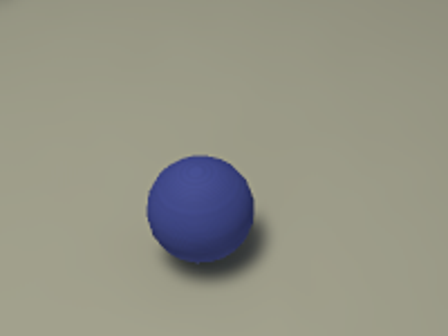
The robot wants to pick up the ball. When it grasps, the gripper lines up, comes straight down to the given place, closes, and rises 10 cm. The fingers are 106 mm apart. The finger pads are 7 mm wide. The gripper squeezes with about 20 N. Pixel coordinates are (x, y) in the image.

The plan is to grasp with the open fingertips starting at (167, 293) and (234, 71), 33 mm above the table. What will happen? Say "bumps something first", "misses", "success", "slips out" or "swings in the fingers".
slips out
